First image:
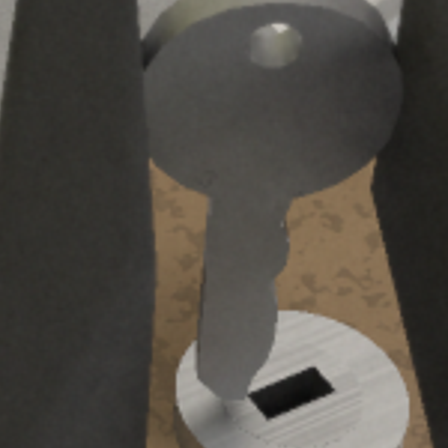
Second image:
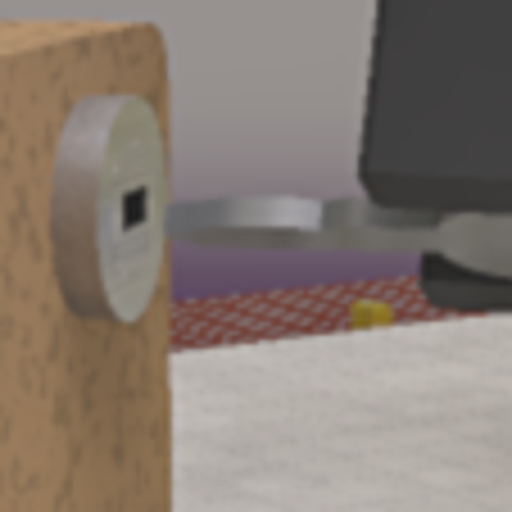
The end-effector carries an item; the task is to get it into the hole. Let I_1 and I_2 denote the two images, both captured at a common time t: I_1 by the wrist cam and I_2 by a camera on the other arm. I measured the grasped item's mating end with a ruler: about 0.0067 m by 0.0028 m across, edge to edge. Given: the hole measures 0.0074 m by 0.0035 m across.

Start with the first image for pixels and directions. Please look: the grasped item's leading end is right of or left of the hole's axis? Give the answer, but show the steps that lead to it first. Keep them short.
Tip at (231, 388), hole at (291, 393)
Gap along the axis ≈ 1.6 mm
Pushed straight in, it lands at (230, 400)
Its miss has a component of 59.2 px left
Scale that way ≈ 11.32 px/mm
Offset = 59.2 / 11.32 = 5.2 mm
So: left
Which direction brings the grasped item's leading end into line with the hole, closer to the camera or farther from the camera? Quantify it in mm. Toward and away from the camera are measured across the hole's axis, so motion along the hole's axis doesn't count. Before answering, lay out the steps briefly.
The first image: tip at (231, 388), hole at (291, 393)
The second image: tip at (167, 220), hole at (133, 208)
Let g be the gap along the axis, d the offset away from the first image's camera, and s the offset to the right in the first image
s ≈ -5.2 mm
In the first image it looks -0.5 mm out along the axis: 0.66 g + 0.75 d + 0.02 s = -0.5
In the second image it looks 3.2 mm out along the axis: 0.95 g - 0.16 d - 0.26 s = 3.2
Solving: g = 1.6 mm, d = -2.0 mm
So: farther, 2.0 mm
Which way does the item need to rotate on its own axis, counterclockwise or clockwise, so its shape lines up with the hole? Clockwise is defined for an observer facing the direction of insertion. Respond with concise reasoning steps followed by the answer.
Across its tip, its midline runs from (220, 388) to (243, 388)
Matched to the hole, that would run from (222, 392) to (241, 384)
So it's rolled about 28° clockwise
So: counterclockwise
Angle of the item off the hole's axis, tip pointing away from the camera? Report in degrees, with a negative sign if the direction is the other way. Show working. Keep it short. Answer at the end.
Tip at (231, 388)
30 mm back along its center line: (259, 140)
If it were straight, that would be at (260, 132)
The difference has a component of 8.0 px closer to the camera
At about 8.27 px/mm, that's 8.0 / 8.27 = 1.0 mm
Its back end leans asin(1.0 / 30) = 2° that way, so its tip points farther from the camera
So: +2
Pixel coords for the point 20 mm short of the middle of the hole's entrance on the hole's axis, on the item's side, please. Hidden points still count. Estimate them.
(314, 233)
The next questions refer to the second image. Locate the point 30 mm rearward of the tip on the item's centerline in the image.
(489, 225)
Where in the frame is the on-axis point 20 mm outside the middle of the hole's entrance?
(347, 217)
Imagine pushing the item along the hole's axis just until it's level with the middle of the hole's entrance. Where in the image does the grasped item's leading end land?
(151, 220)
